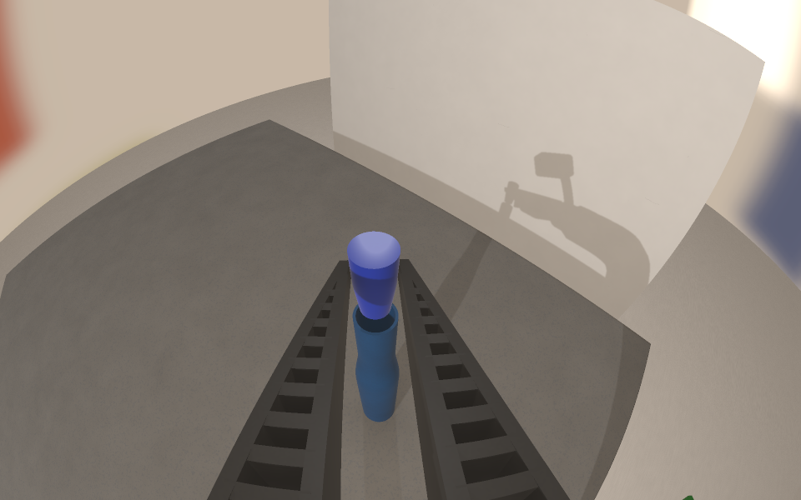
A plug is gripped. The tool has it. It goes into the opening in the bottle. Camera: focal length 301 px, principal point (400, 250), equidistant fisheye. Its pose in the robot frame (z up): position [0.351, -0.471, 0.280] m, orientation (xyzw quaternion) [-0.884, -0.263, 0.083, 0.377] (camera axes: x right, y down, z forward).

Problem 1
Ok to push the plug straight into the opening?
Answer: Yes. It's lined up and straight, so guide it straight in.

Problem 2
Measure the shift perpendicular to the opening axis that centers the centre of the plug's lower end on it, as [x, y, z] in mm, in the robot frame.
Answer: [0.1, -0.1, 0.0]

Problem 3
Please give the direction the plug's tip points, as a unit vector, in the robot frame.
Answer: [0.00, 0.00, -1.00]

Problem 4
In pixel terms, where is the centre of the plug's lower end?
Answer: (375, 306)

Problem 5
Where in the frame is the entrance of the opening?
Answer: (375, 315)

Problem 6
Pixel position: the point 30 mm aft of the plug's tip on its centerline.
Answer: (374, 260)

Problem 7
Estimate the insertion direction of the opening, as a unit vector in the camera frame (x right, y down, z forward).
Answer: [-0.05, 0.71, 0.70]

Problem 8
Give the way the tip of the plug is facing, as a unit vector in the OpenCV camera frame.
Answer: [-0.05, 0.71, 0.70]

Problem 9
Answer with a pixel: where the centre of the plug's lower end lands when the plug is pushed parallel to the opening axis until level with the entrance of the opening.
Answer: (375, 315)

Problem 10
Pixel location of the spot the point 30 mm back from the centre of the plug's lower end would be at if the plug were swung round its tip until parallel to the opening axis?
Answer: (374, 260)
